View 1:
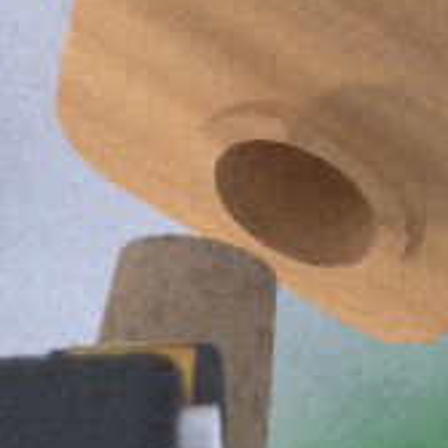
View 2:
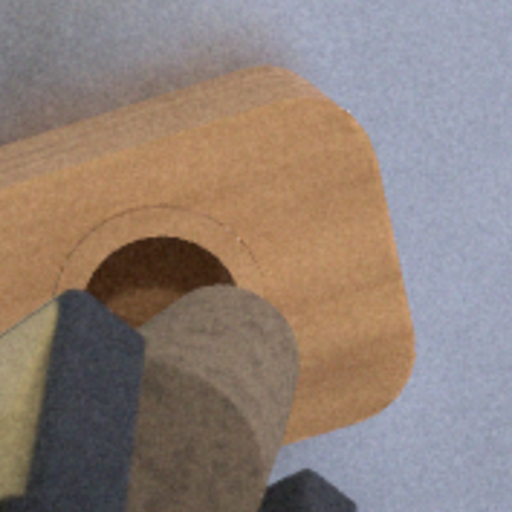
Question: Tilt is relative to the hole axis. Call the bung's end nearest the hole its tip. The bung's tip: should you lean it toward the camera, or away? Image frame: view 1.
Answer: away

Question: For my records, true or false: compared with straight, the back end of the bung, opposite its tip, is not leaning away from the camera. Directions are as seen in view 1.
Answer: False

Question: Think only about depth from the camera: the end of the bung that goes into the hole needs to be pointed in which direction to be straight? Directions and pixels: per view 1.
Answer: Away from the camera

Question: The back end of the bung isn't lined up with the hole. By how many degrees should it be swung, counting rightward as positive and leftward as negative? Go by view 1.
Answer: -18°

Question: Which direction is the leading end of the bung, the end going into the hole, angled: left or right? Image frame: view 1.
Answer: left

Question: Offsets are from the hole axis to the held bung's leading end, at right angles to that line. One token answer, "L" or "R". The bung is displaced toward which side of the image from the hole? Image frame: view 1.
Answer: L

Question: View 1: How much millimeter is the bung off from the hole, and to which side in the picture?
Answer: 4.9 mm to the left

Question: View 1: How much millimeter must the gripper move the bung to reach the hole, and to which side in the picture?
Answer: 4.9 mm to the right

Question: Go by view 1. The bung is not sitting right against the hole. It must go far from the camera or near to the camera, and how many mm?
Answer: Far from the camera, by 2.1 mm.

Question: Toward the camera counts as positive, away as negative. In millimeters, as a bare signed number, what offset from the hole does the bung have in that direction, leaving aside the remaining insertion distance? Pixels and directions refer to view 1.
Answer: 2.1
